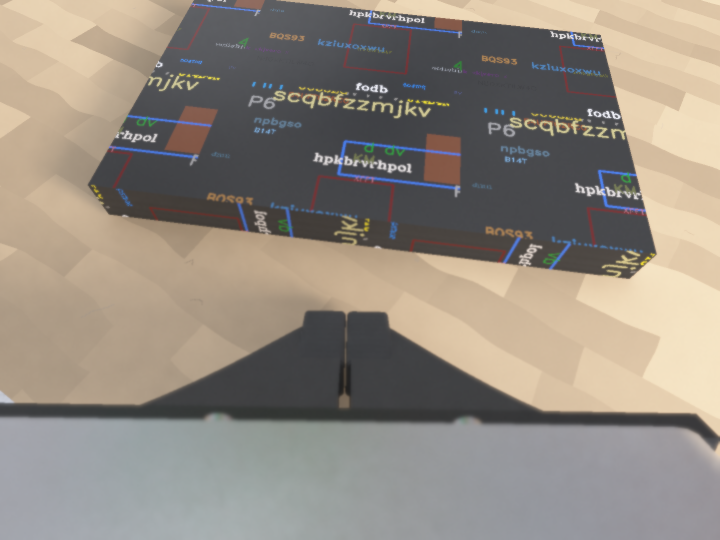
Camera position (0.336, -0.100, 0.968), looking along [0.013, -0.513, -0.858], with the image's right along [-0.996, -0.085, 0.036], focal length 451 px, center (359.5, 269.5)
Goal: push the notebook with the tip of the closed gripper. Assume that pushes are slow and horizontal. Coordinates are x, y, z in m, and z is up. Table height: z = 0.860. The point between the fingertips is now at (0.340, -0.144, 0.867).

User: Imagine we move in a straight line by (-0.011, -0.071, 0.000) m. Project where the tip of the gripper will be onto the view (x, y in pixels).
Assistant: (402, 128)

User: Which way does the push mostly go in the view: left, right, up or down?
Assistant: up

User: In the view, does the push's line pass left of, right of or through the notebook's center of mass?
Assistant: Right of it

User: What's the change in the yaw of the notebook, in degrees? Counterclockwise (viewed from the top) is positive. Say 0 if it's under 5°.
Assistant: 9
